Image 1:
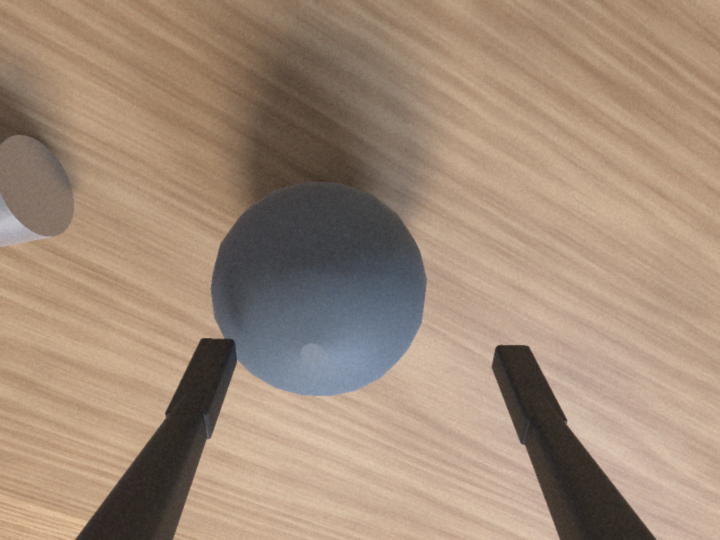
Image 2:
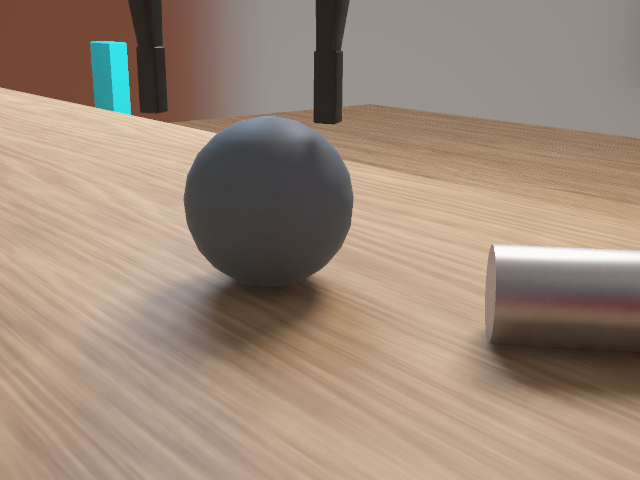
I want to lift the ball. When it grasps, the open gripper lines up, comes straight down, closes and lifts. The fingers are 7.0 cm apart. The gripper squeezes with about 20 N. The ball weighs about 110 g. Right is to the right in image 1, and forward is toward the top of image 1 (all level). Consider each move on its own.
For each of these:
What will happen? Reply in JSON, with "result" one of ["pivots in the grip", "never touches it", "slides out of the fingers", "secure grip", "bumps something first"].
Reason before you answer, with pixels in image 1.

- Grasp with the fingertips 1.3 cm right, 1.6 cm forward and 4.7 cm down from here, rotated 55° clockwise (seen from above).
Open fingertips: [343, 145] and [449, 303]
Their height above the table: 2.2 cm
Way in: clear.
The fingers overlap it by 3.3 cm from their tips.
They meet a corner or a slope.
That's too steep for friction to hold.
Answer: {"result": "slides out of the fingers"}

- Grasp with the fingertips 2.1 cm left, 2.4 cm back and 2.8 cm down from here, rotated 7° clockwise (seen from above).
Open fingertips: [199, 347] and [400, 371]
Their height above the table: 4.2 cm
Way in: clear.
The fingers overlap it by 2.0 cm from their tips.
They meet a corner or a slope.
That's too steep for friction to hold.
Answer: {"result": "slides out of the fingers"}
